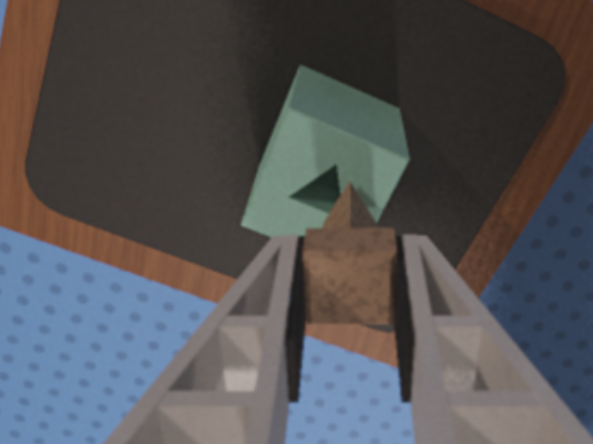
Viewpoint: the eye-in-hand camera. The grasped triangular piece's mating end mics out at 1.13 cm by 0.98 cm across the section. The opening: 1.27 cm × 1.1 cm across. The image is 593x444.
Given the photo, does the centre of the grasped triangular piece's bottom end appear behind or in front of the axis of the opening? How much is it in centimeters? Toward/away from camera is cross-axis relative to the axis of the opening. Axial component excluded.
Behind, 0.25 cm
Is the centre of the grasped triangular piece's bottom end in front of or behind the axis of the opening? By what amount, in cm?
Behind, 0.25 cm
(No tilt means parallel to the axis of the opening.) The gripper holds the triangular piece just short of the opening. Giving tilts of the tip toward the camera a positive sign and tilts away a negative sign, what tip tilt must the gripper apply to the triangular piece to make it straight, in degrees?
-2°
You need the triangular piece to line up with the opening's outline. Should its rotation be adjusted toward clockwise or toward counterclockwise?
It should be adjusted toward clockwise.
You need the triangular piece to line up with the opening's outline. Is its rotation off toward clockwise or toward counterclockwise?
It's off toward counterclockwise.
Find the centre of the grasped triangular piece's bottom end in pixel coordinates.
[349, 209]
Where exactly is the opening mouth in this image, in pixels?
[322, 193]
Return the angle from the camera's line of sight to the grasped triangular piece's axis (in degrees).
28°
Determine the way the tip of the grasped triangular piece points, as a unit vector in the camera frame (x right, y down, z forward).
[0.00, -0.53, 0.85]
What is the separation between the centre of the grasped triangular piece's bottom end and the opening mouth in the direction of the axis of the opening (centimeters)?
0.17 cm
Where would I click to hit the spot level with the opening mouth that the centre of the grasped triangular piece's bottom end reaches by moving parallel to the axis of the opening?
[349, 206]
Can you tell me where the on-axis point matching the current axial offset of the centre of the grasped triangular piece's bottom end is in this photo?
[322, 197]
